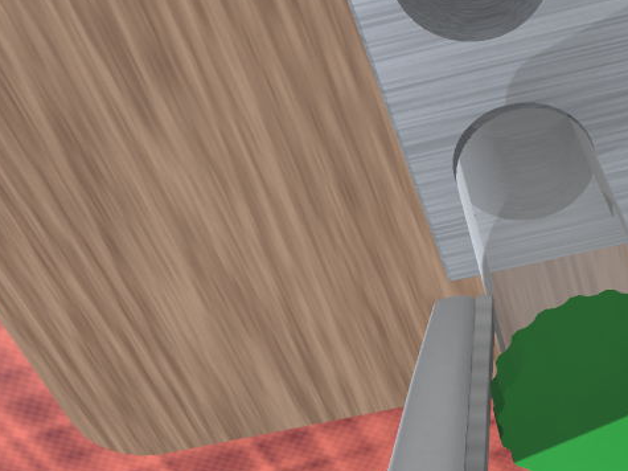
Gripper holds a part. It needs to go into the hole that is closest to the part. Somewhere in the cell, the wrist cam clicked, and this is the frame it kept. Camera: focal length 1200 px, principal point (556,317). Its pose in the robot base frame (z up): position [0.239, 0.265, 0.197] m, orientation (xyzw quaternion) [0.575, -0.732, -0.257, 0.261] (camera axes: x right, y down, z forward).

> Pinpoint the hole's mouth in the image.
(524,163)
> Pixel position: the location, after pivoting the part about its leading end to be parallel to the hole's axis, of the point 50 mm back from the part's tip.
(554,428)
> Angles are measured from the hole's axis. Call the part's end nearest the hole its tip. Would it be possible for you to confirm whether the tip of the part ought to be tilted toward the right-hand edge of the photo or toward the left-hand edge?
It ought to be tilted toward the right-hand edge.
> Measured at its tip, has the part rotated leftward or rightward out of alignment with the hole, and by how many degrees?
Leftward, 7.0°
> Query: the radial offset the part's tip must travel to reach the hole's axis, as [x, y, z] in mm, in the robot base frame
[-5.8, 0.8, 0.0]
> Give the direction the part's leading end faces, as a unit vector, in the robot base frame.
[-0.04, 0.13, -0.99]
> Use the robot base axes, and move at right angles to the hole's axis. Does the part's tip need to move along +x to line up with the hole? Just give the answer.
no
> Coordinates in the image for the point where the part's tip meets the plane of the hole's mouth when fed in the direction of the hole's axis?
(520,131)
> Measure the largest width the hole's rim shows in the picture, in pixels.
143 px
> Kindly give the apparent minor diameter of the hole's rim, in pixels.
117 px
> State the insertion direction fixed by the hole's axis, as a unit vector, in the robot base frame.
[0.00, 0.00, -1.00]
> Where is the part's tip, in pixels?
(524,166)
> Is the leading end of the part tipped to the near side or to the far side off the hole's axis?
far side
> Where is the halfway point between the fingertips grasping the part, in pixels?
(596,310)
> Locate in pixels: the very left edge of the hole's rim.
(453,171)
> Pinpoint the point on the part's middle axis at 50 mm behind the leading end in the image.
(607,402)
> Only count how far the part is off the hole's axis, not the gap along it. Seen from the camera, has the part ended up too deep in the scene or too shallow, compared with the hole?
Too shallow
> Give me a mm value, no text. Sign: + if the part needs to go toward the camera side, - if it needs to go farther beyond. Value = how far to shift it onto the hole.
-5.9
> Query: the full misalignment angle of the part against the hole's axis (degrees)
7.6°
